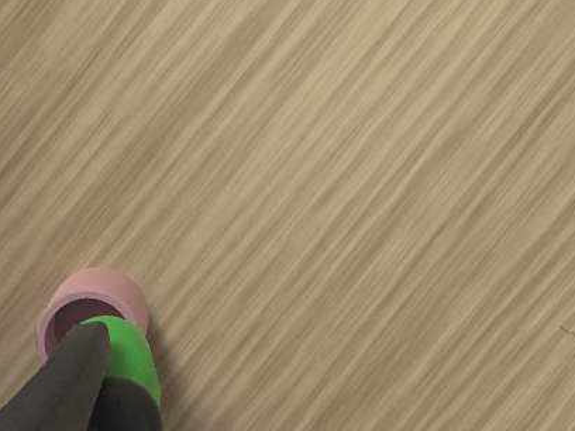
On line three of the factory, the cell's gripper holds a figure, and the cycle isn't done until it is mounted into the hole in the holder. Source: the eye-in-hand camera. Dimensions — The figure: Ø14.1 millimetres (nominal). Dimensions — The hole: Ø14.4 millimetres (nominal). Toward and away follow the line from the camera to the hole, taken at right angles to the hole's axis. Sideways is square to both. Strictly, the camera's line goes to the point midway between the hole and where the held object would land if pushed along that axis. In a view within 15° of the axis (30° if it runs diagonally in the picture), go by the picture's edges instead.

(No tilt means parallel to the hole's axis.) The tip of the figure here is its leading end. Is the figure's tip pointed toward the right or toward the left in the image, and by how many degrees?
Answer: Toward the left, 8°
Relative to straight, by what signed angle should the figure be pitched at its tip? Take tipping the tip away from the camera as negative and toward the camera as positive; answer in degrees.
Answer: +5°
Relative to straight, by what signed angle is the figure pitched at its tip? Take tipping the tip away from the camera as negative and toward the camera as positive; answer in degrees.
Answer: -5°
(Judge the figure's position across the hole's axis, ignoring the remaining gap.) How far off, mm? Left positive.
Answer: -3.6 mm
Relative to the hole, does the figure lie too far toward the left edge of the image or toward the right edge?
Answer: It lies too far toward the right edge.
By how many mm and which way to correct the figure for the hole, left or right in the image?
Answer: 3.6 mm left
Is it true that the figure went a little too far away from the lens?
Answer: No
